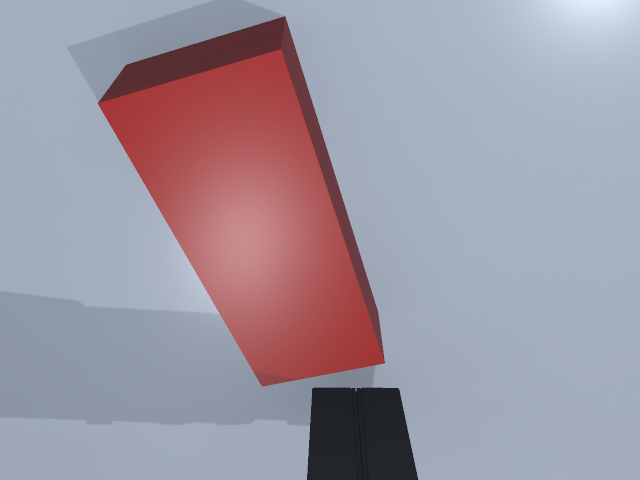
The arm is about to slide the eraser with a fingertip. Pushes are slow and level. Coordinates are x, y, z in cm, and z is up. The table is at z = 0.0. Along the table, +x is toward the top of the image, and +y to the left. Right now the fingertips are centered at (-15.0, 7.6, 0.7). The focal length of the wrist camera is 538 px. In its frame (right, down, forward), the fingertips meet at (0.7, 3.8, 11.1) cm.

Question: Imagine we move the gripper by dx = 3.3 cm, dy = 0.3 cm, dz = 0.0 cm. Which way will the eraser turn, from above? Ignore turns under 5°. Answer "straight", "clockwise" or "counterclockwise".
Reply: counterclockwise
